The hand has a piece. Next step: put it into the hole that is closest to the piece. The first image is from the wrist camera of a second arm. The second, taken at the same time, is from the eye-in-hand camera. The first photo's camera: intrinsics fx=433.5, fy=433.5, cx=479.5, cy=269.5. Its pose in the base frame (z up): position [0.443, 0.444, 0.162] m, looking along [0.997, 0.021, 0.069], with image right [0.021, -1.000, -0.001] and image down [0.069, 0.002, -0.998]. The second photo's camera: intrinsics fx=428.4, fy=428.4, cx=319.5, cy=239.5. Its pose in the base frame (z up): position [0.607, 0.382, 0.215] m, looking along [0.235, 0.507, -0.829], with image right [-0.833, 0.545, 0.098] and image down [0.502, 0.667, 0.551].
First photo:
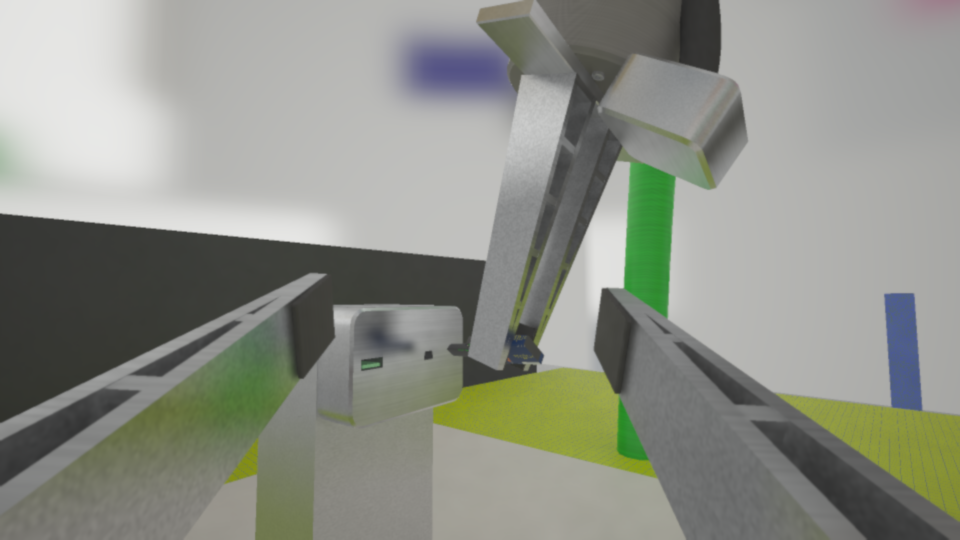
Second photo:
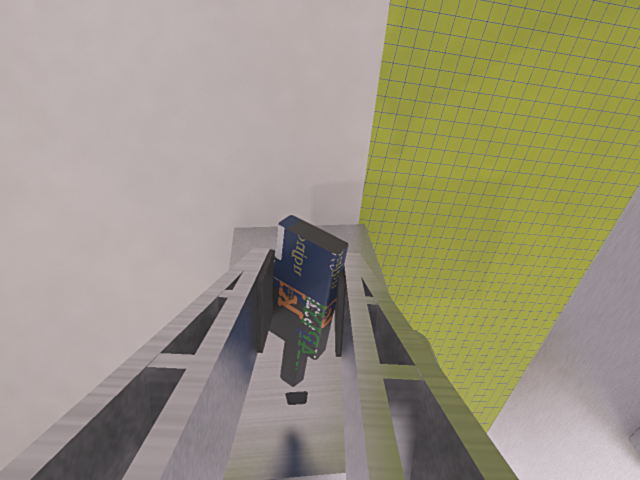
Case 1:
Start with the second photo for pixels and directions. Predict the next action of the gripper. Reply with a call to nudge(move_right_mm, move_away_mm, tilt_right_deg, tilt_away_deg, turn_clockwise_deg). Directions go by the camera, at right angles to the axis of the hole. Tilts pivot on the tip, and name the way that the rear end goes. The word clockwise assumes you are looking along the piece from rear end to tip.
nudge(1.7, 3.7, -6, 4, -39)

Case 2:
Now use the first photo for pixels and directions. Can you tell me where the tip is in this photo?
[450, 349]

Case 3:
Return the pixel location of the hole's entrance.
[428, 355]

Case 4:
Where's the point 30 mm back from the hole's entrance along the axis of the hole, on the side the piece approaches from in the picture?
[475, 359]

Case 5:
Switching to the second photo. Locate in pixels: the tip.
[290, 379]

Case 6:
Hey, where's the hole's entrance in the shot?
[296, 398]

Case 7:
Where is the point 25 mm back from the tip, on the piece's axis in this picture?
[300, 317]

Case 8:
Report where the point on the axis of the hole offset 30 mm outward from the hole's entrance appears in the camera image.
[296, 326]

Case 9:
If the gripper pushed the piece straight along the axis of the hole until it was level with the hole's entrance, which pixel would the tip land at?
[291, 409]

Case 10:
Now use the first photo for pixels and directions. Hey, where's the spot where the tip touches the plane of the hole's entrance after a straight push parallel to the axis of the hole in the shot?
[431, 347]
